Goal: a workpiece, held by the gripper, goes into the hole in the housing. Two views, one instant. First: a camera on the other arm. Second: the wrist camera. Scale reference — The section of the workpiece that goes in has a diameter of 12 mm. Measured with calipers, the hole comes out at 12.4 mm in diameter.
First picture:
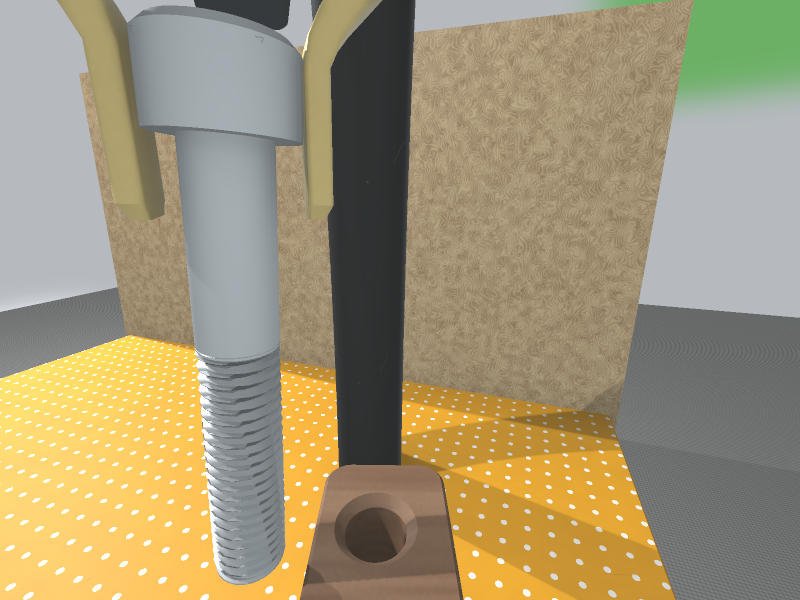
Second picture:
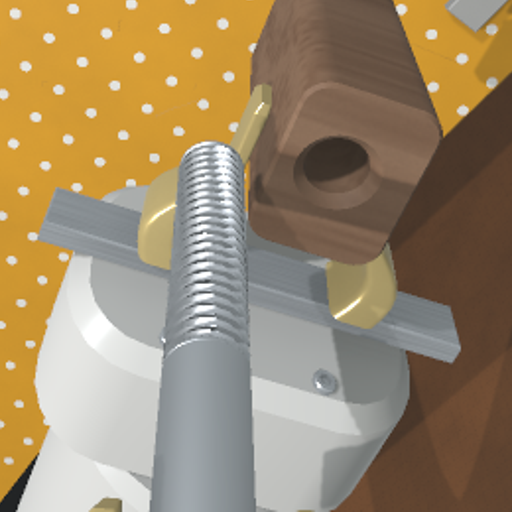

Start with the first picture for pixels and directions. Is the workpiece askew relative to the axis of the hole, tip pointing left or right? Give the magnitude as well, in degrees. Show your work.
Tip at (251, 554)
50 mm back along its center line: (235, 286)
If it were straight, that would be at (219, 287)
The difference has a component of 15.7 px right
At about 7.67 px/mm, that's 15.7 / 7.67 = 2.0 mm
Its rear end leans asin(2.0 / 50) = 2° that way, so its tip points left
So: Left, 2°
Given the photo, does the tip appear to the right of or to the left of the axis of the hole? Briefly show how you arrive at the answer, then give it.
Tip at (251, 554), hole at (376, 525)
Gap along the axis ≈ 0.4 mm
Pushed straight in, it lands at (251, 555)
Its miss has a component of 126.9 px left
Scale that way ≈ 5.49 px/mm
Offset = 126.9 / 5.49 = 23.1 mm
So: Left
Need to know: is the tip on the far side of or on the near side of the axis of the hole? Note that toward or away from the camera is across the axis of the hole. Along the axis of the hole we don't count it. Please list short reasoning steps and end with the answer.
The first picture: tip at (251, 554), hole at (376, 525)
The second picture: tip at (211, 166), hole at (338, 173)
Let g be the gap along the axis, d the offset away from the first picture's camera, and s the offset to the right in the first picture
s ≈ -23.1 mm
In the first picture it looks -4.2 mm out along the axis: 0.66 g + 0.74 d + 0.15 s = -4.2
In the second picture it looks -3.8 mm out along the axis: 0.63 g - 0.75 d + 0.22 s = -3.8
Solving: g = 0.4 mm, d = -1.4 mm
So: Near side
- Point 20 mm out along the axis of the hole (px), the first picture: (377, 441)
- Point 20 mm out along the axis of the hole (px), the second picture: (350, 256)
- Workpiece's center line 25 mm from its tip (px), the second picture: (208, 273)
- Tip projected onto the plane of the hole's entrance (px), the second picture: (211, 164)
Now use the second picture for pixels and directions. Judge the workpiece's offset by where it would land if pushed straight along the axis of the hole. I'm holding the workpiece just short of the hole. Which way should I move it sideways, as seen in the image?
Right.
